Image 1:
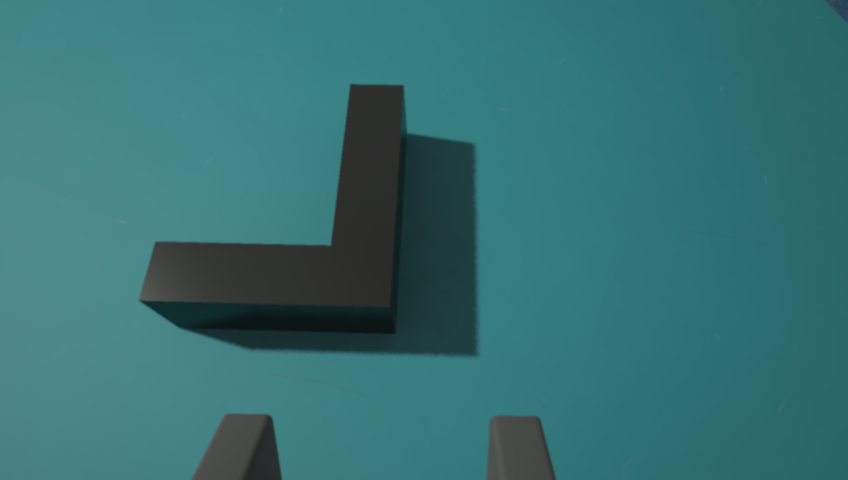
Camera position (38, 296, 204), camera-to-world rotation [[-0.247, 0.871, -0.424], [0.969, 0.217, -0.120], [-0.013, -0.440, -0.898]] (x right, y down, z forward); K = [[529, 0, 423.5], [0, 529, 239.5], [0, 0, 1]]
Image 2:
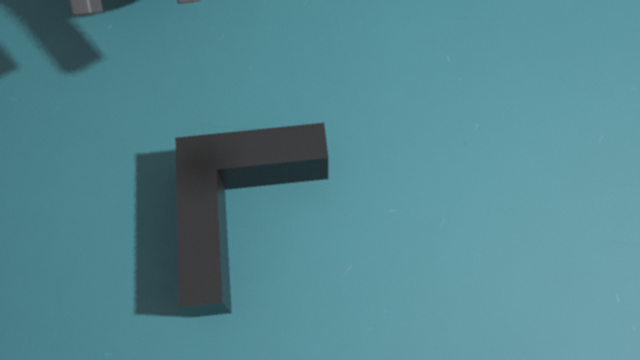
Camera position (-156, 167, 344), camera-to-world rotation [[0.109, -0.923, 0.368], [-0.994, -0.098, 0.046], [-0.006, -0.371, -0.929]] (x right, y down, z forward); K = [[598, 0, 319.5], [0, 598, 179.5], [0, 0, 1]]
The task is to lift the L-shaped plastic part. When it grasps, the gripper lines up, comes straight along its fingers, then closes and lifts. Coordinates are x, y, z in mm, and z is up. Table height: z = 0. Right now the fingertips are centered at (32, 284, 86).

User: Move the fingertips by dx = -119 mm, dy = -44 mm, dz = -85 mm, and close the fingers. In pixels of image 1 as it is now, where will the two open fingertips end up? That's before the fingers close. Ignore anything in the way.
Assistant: (331, 172) and (425, 172)

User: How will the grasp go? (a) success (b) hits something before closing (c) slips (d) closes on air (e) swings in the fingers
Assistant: b

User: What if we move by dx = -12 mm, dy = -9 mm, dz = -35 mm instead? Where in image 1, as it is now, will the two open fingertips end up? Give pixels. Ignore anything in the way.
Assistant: (298, 409) and (453, 410)

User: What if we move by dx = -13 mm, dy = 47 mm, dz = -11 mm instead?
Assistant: (505, 453) and (697, 455)

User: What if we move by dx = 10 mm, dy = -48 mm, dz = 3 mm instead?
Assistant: (37, 439) and (246, 441)

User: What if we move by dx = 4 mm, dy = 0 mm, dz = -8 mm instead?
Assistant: (282, 475) and (480, 477)

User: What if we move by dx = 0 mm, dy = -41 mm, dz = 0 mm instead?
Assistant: (104, 404) and (301, 405)
